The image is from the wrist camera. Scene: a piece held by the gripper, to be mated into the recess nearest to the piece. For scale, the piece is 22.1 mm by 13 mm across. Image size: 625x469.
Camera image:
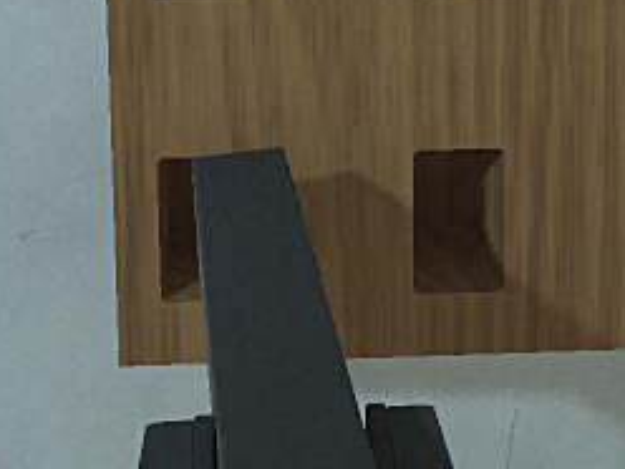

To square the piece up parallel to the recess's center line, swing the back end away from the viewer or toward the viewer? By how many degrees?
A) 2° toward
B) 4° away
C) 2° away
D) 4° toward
C
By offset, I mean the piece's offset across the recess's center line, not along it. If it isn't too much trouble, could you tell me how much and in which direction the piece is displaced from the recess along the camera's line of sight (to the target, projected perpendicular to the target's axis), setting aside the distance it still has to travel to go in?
7.4 mm toward the camera
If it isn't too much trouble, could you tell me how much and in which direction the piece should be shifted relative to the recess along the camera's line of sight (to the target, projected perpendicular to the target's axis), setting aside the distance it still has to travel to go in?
7.4 mm away from the camera
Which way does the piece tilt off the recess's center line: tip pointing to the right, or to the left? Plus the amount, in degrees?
Left, 6°
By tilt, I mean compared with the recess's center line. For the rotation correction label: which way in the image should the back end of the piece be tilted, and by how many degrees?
Left, 6°
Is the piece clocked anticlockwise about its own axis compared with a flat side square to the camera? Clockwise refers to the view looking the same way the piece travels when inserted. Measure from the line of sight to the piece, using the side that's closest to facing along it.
No
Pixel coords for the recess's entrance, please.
(205, 229)
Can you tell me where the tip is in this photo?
(242, 225)
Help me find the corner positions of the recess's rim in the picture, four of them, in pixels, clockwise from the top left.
(156, 158), (250, 155), (253, 299), (161, 302)
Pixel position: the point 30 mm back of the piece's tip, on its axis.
(272, 391)
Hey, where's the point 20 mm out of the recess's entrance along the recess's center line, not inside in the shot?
(200, 327)
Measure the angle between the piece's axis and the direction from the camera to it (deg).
33°
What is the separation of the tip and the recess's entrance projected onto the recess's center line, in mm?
9.9 mm
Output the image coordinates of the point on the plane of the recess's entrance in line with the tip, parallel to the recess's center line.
(242, 183)
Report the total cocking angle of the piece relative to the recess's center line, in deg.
6°
